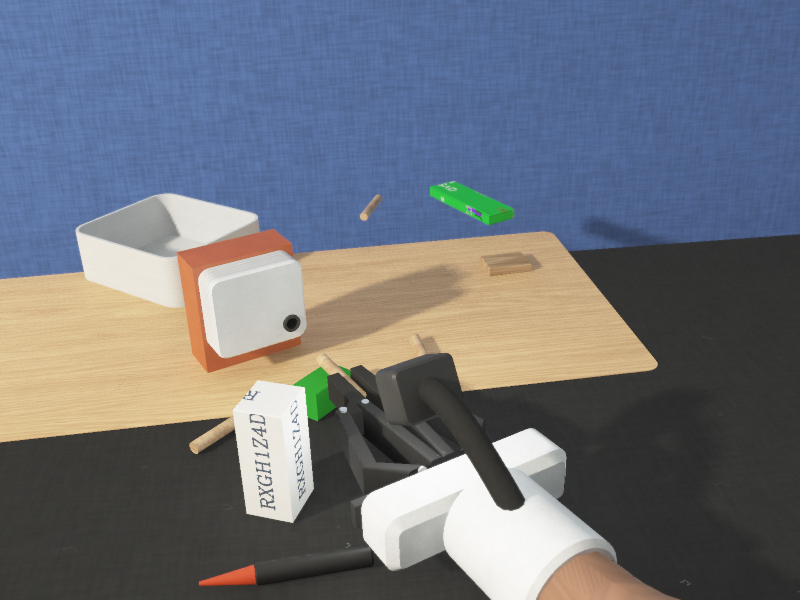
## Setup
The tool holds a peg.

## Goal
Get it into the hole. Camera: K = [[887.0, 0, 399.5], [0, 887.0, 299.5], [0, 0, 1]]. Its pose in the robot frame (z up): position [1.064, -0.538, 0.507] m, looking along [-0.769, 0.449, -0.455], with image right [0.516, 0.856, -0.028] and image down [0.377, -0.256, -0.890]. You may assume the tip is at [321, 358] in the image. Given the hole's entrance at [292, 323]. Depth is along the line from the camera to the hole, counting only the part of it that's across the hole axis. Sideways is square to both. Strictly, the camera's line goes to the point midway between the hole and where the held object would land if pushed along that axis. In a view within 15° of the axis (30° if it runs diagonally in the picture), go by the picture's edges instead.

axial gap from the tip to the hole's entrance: 53 mm
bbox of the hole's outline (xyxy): [287, 318, 297, 329]
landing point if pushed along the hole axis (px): [289, 327]
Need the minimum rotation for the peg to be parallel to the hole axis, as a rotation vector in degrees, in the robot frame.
[0, 0, 0]
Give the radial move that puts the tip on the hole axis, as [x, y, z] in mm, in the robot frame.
[0.0, 2.6, 2.5]
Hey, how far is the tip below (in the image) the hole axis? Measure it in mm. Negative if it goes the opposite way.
4
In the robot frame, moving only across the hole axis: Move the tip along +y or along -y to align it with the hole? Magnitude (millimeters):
3 mm +y
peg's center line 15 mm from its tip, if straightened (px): [332, 368]
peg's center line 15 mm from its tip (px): [331, 368]
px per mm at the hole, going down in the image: 1.4
